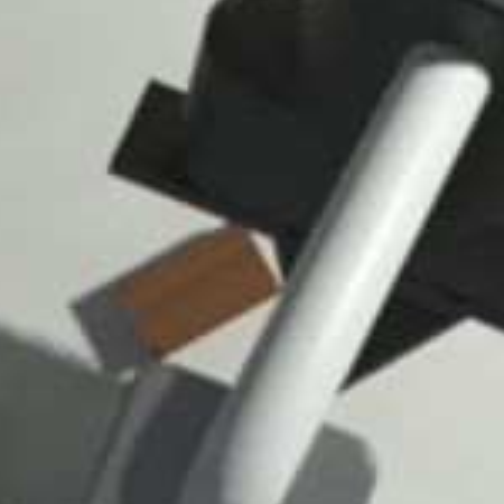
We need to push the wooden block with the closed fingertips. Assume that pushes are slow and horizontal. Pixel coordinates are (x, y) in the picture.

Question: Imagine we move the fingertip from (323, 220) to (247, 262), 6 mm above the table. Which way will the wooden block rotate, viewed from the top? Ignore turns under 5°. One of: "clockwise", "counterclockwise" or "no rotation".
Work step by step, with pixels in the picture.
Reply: In the picture, it goes mostly left.
The center of mass is at (198, 289).
The push's line passes through the center of mass.
Pushing left, through the center of mass, slides it with almost no turn.
Answer: no rotation
